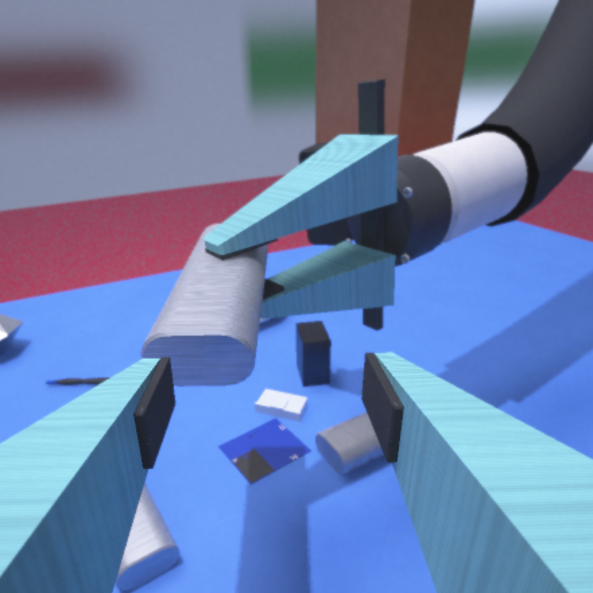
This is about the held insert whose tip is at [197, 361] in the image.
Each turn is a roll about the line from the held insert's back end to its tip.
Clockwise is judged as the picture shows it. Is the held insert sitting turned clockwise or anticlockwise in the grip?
Clockwise
